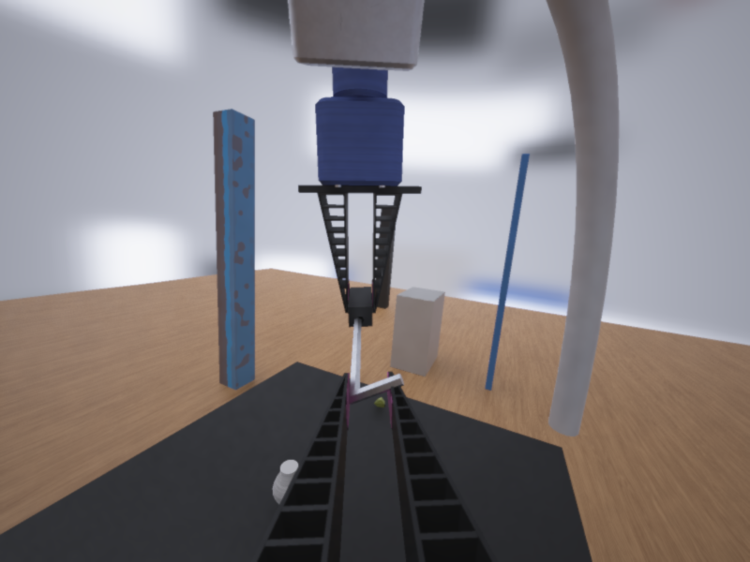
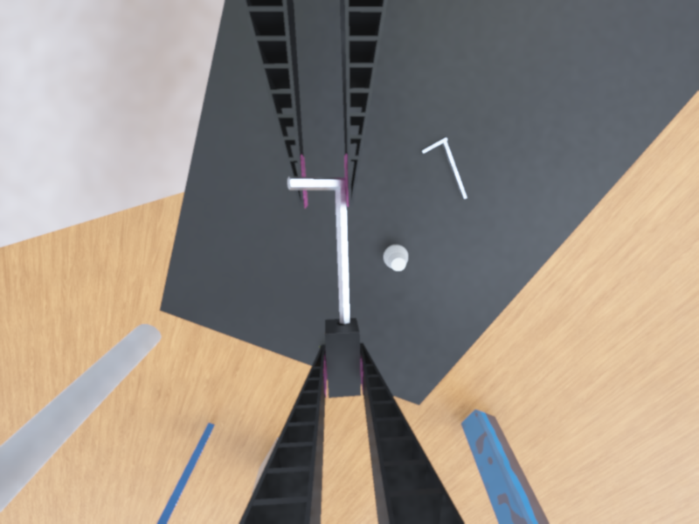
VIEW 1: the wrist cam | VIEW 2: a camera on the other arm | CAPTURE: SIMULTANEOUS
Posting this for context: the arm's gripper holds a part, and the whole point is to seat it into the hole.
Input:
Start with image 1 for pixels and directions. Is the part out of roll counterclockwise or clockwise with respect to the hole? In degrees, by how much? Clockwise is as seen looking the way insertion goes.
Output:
Unclear from this view: probably between 10° counterclockwise and 44° counterclockwise. A closer look or another angle would help.

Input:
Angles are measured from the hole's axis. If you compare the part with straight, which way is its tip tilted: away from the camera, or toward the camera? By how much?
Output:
Toward the camera, 2 degrees

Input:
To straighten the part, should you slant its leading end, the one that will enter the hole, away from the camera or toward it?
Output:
away

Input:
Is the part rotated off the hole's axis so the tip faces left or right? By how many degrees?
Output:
0°

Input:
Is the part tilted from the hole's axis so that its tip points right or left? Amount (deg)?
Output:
0°
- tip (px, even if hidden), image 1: [357, 321]
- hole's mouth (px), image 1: [360, 319]
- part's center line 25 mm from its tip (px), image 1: [357, 337]
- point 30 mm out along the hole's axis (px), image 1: [359, 339]
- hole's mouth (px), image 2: [341, 323]
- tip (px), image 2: [344, 321]
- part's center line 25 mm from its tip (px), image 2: [343, 284]
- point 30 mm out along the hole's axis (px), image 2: [339, 278]
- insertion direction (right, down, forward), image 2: [0.03, 0.97, 0.25]
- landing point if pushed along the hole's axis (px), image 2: [344, 322]
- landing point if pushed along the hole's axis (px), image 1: [357, 320]

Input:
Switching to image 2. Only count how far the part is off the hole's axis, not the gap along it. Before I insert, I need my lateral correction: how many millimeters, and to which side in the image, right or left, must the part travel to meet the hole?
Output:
2.1 mm, left

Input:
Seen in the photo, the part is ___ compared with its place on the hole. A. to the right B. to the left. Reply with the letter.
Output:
A
